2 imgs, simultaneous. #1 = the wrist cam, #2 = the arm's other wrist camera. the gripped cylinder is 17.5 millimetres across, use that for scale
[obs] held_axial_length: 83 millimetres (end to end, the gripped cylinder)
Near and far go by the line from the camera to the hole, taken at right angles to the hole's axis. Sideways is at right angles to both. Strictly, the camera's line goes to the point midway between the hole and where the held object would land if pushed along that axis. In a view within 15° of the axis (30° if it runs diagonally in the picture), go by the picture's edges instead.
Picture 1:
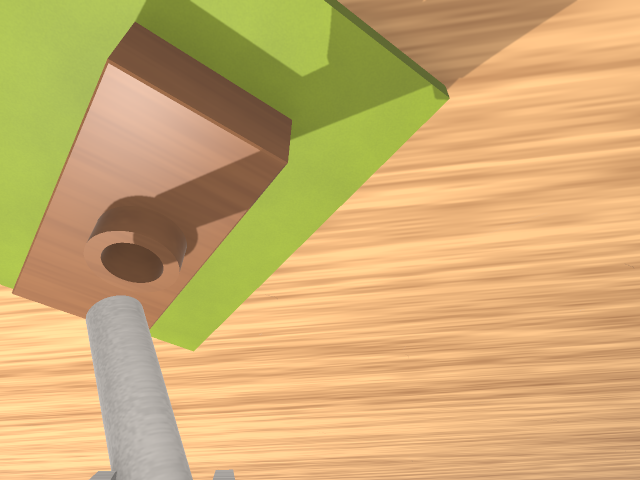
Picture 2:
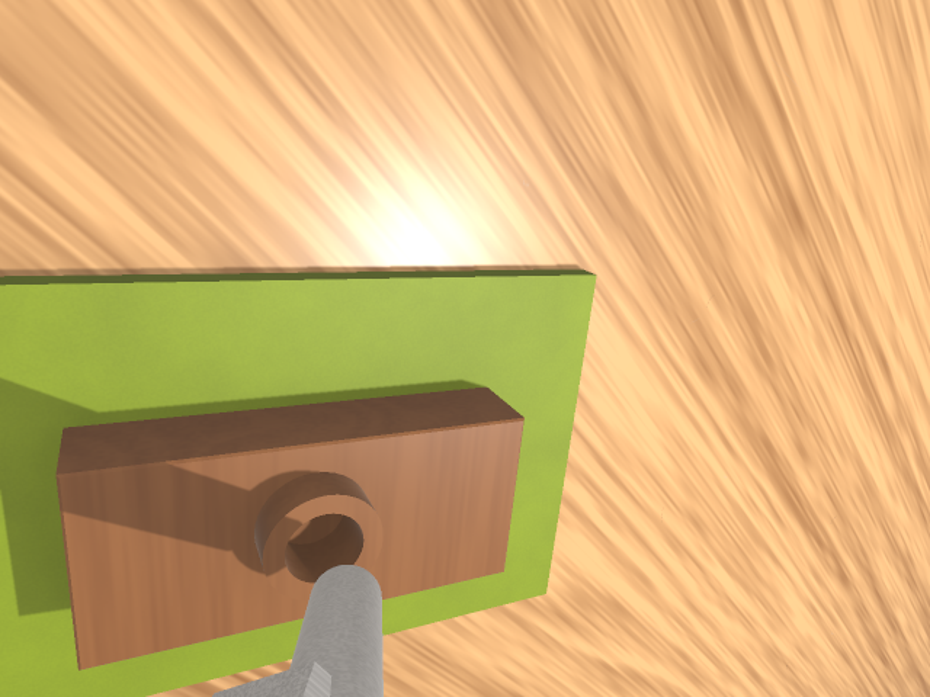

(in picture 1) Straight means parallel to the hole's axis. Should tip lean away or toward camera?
toward
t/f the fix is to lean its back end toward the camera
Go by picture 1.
false
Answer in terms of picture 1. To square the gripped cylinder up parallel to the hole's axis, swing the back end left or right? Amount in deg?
22° left
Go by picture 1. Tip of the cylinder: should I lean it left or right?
Right.
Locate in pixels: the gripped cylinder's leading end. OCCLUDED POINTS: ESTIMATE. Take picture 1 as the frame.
[114, 311]
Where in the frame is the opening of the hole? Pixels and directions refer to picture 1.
[132, 263]
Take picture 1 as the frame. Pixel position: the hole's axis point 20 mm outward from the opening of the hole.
[115, 308]
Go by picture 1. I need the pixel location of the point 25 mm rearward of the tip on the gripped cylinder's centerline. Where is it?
[127, 370]
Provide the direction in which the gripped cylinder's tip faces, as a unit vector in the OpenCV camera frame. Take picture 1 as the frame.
[-0.45, -0.60, 0.66]
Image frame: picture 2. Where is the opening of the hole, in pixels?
[325, 548]
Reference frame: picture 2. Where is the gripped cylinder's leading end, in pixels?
[346, 597]
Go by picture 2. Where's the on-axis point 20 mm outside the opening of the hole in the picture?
[345, 594]
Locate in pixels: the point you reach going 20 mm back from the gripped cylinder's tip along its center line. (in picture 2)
[342, 629]
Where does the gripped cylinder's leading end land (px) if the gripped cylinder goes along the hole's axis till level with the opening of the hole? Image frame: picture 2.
[324, 548]
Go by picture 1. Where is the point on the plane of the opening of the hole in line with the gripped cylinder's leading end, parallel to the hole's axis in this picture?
[132, 263]
